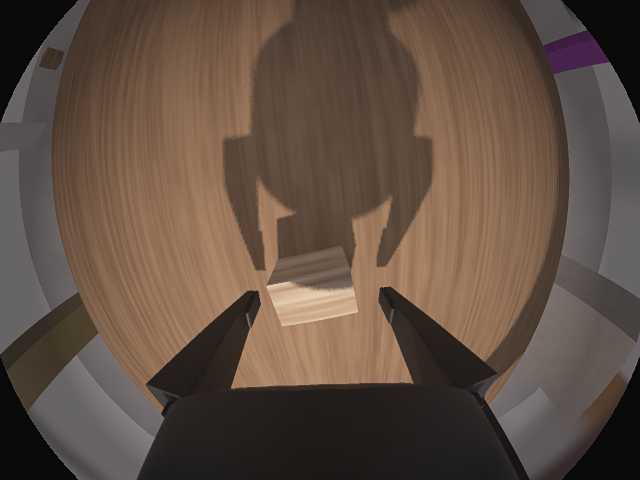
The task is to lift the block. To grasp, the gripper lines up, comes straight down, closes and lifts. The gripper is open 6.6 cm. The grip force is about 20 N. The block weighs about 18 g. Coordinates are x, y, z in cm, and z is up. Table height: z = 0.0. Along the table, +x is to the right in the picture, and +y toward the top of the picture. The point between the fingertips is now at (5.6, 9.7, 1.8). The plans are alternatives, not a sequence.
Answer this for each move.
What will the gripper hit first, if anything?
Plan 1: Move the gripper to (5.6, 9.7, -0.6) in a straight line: The table
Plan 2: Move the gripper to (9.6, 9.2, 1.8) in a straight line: The block
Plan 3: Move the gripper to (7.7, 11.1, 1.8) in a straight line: The block
